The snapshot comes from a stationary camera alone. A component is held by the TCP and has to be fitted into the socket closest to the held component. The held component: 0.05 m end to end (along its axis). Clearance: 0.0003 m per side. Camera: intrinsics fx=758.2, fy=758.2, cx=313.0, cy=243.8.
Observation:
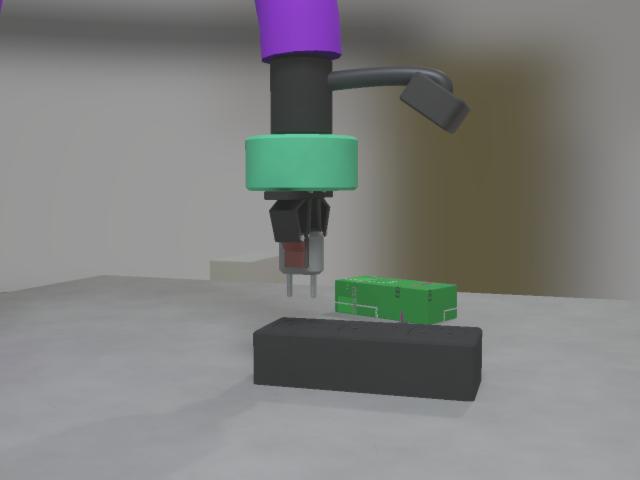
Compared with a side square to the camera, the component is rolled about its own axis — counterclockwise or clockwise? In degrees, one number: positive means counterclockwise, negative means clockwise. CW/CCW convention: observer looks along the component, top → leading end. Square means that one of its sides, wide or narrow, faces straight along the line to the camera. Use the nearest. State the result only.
-18

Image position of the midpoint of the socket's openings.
[301, 325]

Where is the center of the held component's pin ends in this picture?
[301, 296]

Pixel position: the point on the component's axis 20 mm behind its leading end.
[301, 270]

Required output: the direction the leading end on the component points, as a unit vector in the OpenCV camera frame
[0.00, 1.00, 0.08]

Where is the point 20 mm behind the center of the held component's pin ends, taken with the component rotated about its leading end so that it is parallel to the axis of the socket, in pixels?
[301, 270]

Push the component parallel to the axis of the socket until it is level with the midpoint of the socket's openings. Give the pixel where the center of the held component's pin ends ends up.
[301, 325]
